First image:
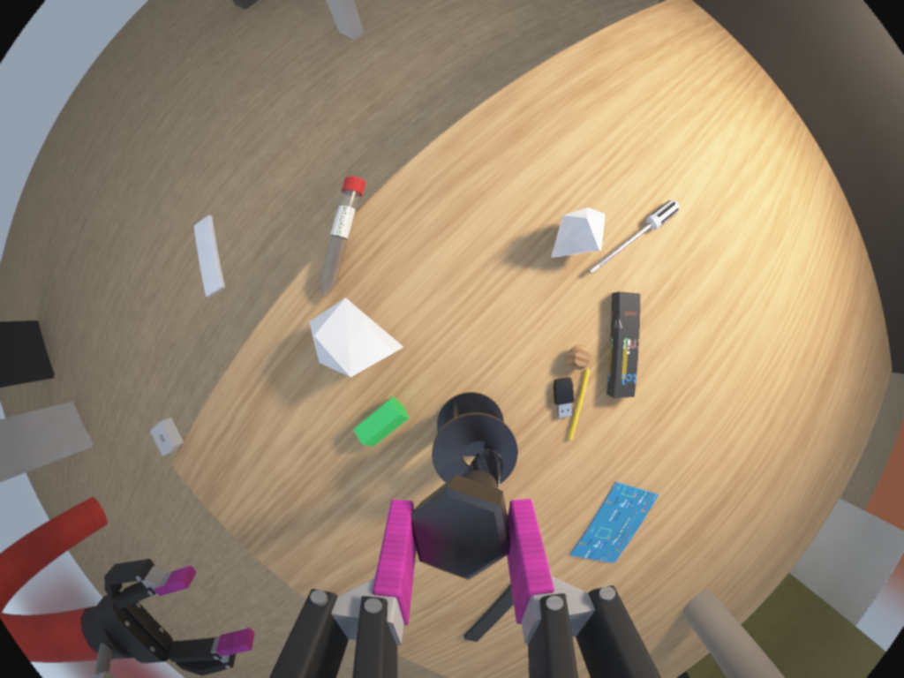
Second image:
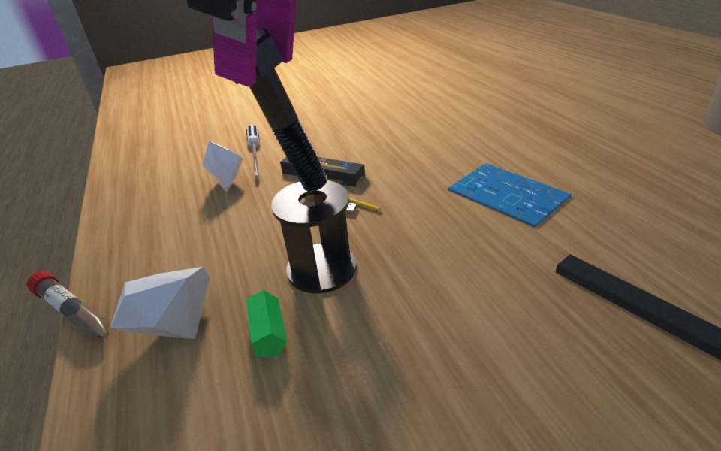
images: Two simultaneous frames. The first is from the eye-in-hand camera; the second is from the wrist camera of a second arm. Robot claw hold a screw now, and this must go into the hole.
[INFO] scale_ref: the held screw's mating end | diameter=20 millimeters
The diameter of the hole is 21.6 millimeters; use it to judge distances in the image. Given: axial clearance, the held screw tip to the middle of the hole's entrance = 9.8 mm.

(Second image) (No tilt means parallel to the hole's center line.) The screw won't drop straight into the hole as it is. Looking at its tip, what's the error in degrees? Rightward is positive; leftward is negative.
+15°
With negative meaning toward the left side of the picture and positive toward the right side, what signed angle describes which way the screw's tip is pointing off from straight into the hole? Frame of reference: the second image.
+15°
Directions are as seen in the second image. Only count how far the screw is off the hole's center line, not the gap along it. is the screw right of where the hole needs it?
yes
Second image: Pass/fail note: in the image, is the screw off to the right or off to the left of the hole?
Off to the right
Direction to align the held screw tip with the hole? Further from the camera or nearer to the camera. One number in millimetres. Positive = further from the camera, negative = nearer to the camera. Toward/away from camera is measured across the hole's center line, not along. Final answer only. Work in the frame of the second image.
-3.5
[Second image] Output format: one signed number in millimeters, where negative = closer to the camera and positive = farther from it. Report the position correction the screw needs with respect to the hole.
-3.5
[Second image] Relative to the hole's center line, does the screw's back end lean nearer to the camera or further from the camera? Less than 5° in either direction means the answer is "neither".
neither
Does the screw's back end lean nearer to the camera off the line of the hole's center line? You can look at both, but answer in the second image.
yes
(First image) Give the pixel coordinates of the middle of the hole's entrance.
[479, 456]
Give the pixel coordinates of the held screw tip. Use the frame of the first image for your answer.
[488, 463]
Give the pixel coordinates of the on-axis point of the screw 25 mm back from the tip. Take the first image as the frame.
[484, 473]
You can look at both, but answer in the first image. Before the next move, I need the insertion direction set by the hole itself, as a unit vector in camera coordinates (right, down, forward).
[0.00, -0.06, 1.00]
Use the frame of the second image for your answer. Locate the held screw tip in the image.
[315, 183]
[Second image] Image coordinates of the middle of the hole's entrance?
[312, 198]
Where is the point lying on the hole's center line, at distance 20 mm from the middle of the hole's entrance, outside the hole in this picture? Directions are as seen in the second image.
[308, 174]
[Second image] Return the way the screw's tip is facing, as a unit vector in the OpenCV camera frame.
[0.33, 0.69, 0.64]
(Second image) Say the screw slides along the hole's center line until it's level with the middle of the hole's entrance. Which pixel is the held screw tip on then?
[317, 194]
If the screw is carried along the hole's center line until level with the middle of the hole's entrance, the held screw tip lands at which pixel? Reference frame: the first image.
[486, 457]
